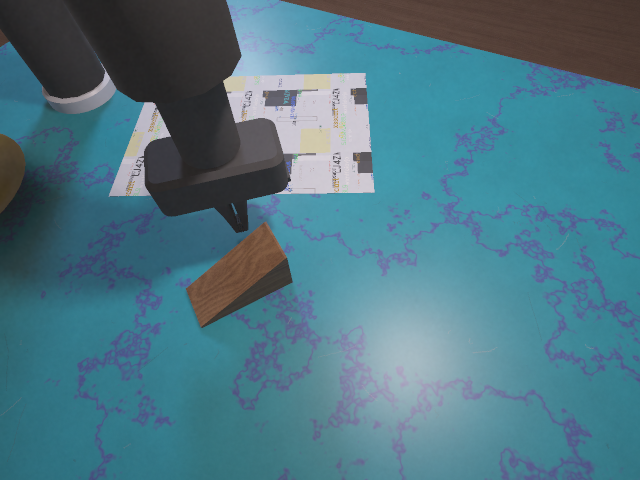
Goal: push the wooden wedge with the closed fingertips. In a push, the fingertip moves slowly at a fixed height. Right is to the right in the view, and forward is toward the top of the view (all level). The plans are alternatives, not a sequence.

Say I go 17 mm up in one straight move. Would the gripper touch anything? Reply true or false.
false

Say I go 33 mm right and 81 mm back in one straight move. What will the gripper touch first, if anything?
The wooden wedge

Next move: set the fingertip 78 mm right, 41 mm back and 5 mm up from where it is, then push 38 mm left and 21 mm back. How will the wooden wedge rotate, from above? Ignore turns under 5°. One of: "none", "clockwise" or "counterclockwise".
clockwise

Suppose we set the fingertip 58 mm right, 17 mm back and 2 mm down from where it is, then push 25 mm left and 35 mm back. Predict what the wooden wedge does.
It slides, and turns clockwise by about 15° (seen from above).

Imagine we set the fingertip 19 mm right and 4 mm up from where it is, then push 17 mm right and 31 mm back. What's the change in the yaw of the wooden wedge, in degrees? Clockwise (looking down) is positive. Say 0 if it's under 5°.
19

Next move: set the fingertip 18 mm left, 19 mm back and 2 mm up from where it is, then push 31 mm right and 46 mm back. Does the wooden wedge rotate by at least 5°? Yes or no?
Yes

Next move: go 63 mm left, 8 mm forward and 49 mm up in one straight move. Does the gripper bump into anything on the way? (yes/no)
no

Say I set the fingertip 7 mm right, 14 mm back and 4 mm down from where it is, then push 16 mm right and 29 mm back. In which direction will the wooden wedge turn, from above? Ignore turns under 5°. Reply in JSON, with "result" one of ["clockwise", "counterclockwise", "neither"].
{"result": "clockwise"}

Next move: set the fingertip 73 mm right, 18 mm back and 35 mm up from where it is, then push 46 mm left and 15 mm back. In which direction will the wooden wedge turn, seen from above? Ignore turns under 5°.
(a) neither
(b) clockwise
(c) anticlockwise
c

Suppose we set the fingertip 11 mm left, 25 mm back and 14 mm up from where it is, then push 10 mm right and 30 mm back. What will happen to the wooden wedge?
It slides, and turns counterclockwise by about 20° (seen from above).

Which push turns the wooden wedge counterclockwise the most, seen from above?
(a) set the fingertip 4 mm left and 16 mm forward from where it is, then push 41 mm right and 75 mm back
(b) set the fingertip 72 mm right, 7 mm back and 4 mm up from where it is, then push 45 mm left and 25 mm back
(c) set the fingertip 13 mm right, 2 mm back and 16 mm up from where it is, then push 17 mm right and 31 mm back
(b)

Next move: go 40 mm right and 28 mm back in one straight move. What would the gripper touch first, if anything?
The wooden wedge
